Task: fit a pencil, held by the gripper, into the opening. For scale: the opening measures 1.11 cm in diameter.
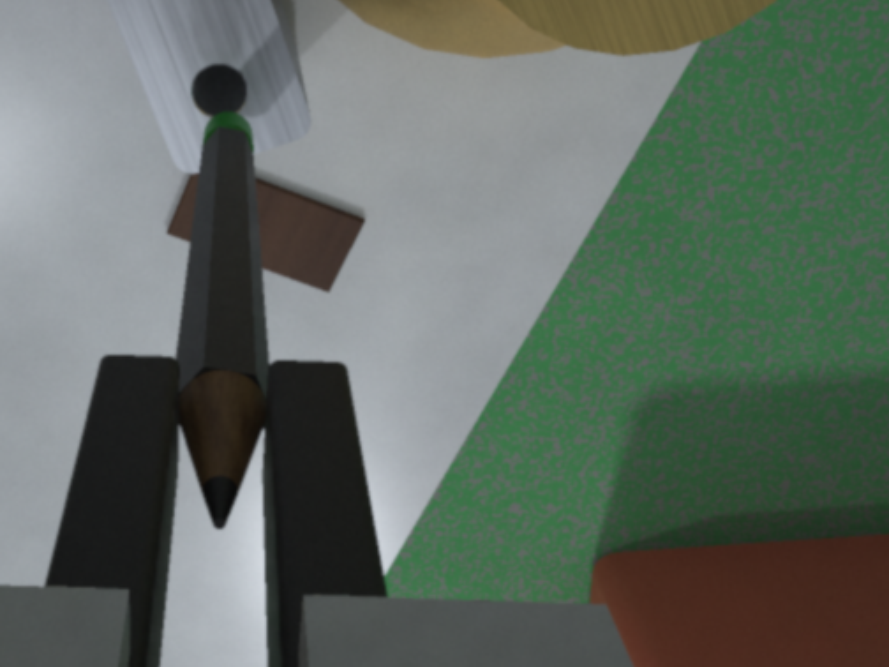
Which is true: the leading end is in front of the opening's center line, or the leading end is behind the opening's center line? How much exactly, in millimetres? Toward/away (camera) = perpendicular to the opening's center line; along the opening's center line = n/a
5.6 mm behind
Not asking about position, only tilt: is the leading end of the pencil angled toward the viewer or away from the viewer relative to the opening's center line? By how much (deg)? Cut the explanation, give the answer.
6° away
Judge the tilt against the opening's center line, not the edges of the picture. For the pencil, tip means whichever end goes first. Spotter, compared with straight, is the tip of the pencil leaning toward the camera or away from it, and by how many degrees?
Away from the camera, 6°
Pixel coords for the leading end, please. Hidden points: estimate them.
(228, 134)
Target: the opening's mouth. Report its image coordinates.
(219, 91)
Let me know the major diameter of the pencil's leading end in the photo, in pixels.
39
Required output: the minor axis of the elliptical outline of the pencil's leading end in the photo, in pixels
37
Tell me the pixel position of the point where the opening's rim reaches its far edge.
(218, 117)
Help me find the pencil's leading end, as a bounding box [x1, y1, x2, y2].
[209, 115, 247, 153]
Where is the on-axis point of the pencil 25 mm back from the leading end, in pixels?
(227, 169)
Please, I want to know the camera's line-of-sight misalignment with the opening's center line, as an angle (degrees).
17
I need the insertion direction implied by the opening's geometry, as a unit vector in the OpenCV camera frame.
[0.01, -0.42, 0.91]
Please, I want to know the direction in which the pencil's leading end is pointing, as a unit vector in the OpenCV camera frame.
[0.00, -0.32, 0.95]
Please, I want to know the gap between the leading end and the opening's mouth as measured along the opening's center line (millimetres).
9.8
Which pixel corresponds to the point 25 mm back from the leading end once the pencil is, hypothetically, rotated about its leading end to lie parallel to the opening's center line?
(226, 184)
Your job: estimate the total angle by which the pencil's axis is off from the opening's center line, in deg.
6
